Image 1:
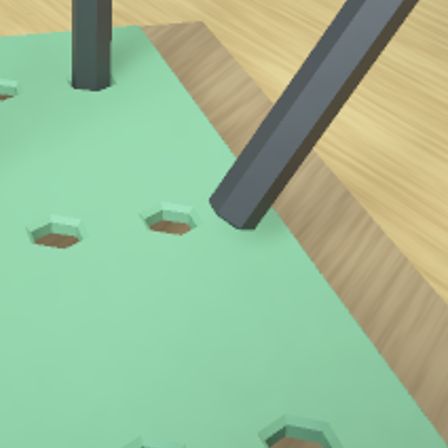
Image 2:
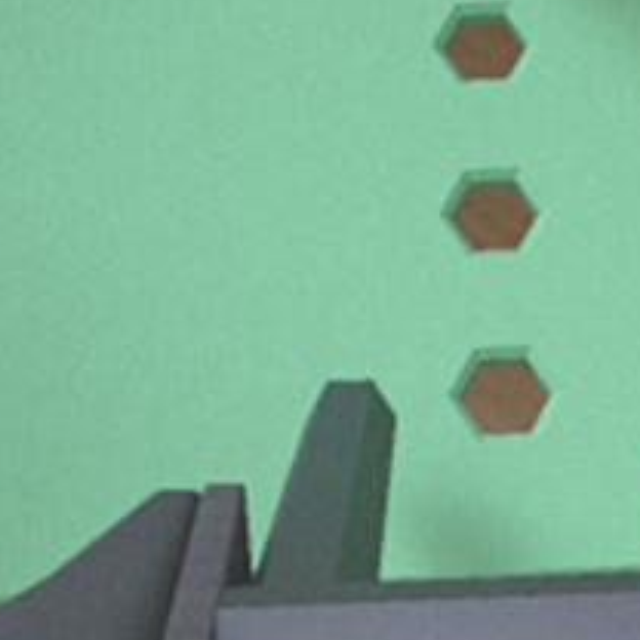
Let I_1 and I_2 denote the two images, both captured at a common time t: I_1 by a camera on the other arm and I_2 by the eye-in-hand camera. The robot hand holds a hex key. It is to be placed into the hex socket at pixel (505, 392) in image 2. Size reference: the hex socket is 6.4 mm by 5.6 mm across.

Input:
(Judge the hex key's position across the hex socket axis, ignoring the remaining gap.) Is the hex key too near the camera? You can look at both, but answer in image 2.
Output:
Yes

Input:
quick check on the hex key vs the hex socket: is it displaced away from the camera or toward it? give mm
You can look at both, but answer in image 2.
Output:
toward the camera, 3 mm
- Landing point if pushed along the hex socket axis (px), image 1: [225, 260]
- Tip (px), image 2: [352, 417]
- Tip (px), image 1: [229, 217]
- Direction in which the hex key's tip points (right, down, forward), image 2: [-0.01, -0.18, 0.98]
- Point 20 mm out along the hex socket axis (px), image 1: [179, 58]

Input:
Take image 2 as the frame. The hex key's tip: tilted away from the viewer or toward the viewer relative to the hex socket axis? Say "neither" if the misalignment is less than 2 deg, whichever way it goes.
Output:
Away
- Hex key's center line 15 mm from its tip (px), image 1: [310, 102]
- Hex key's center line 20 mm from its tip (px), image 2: [335, 492]
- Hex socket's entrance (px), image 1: [170, 218]
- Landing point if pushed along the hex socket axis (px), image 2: [357, 445]
